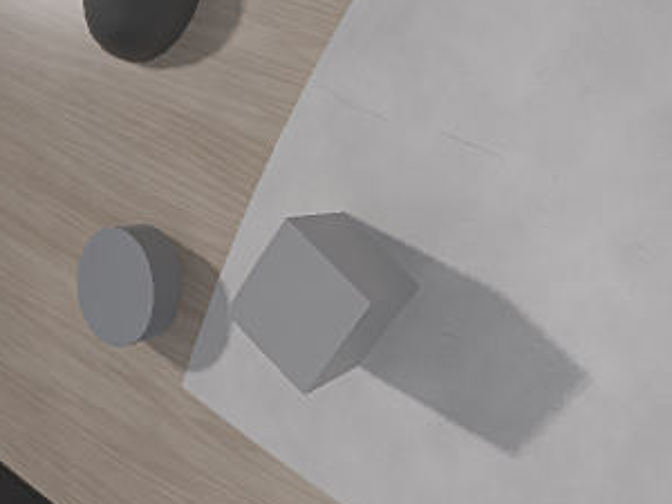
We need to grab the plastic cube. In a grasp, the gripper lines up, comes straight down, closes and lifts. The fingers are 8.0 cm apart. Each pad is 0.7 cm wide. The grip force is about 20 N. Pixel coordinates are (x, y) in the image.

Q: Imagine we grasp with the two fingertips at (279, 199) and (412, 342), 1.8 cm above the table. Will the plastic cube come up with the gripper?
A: Yes
